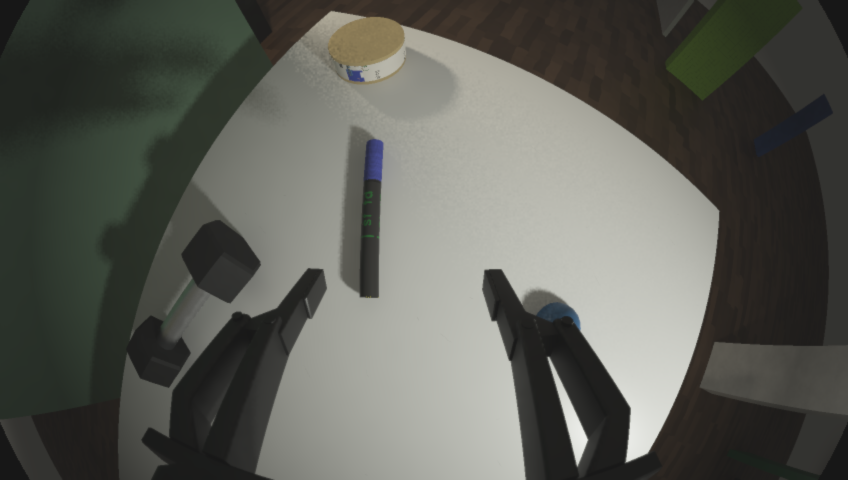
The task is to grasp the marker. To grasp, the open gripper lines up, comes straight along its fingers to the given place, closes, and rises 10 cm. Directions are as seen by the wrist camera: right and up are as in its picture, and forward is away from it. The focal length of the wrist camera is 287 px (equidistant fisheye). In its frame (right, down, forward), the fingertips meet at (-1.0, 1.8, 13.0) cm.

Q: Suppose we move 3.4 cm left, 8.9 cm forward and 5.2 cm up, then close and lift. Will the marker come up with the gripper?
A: No

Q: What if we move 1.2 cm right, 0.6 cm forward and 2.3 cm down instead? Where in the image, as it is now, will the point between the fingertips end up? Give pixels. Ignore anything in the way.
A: (428, 324)

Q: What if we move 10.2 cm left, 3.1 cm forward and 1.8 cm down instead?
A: (251, 295)

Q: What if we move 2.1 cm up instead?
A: (402, 234)

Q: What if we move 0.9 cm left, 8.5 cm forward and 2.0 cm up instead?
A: (399, 238)
